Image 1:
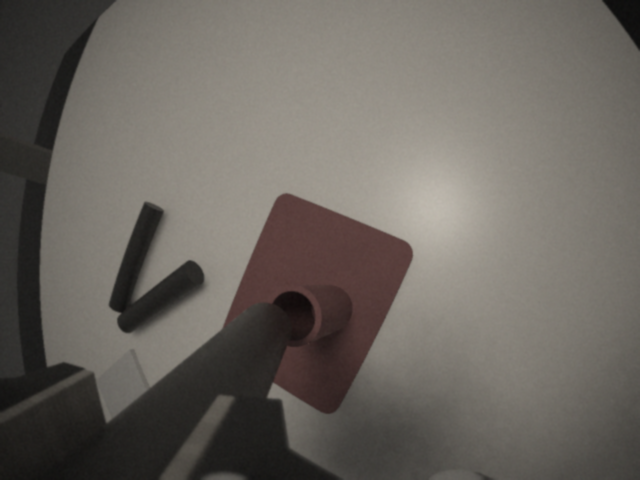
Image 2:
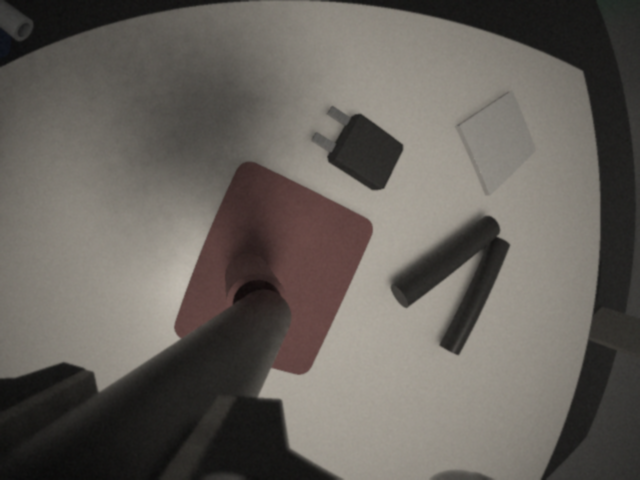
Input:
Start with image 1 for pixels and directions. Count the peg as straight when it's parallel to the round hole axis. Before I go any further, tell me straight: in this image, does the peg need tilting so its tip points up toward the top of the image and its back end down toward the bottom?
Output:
No
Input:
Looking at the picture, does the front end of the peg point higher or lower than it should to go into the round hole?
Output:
higher
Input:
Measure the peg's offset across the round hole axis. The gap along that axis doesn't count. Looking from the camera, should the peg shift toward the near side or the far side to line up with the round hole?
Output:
Near side
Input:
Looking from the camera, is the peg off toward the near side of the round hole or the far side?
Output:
Far side
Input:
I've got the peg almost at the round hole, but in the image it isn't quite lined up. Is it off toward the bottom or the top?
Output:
bottom
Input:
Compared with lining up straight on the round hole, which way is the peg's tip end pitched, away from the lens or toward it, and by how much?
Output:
Away from the lens, 16.6°
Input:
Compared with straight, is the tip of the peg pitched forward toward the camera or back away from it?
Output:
The tip is pitched back away from the camera.
